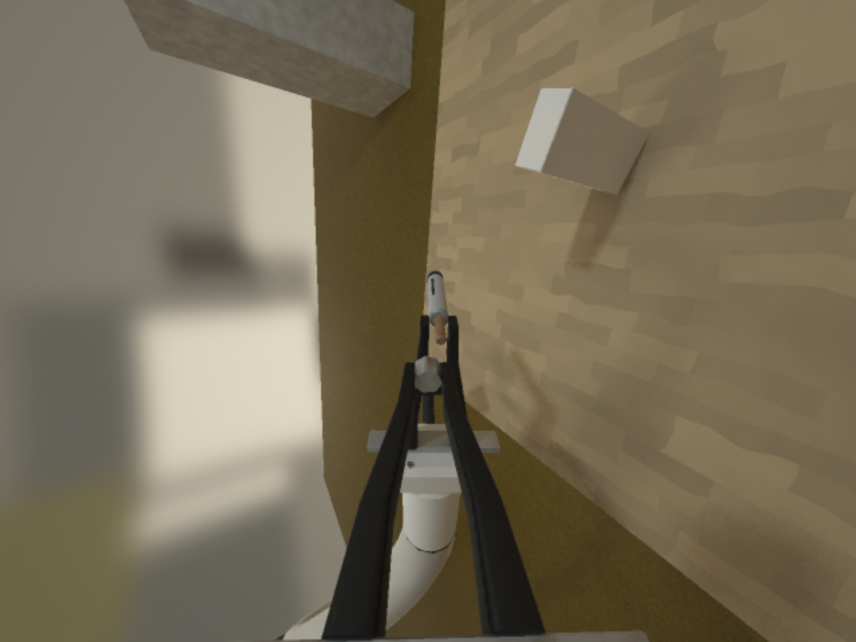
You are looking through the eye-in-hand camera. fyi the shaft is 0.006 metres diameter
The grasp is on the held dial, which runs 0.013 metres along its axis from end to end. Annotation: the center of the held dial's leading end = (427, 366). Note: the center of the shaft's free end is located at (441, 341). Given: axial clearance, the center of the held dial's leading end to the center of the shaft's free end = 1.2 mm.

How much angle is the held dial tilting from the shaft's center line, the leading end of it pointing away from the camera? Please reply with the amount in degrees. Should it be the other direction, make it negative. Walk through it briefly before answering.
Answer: If it were straight, the held dial would be seen about 40° from end-on
It's seen about 40° from end-on
Its tail end leans 40 - 40 = 0°
Answer: 0
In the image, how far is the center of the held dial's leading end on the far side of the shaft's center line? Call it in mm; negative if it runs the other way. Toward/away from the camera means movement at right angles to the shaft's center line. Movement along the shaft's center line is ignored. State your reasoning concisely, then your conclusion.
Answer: Leading end at (427, 366), shaft at (441, 341)
Gap along the axis ≈ 1.2 mm
Pushed straight on, it lands at (427, 364)
Its miss has a component of 22.8 px away from the camera
Scale that way ≈ 1.45 px/mm
Offset = 22.8 / 1.45 = 15.7 mm
Answer: 15.7
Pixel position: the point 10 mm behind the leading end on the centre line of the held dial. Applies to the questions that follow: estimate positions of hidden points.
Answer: (427, 378)
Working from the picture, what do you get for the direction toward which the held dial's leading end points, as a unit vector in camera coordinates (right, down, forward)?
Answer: [-0.01, -0.52, 0.86]
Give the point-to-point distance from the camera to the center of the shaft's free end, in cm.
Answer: 15.3 cm
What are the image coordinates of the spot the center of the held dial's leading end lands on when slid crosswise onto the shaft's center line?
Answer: (441, 342)
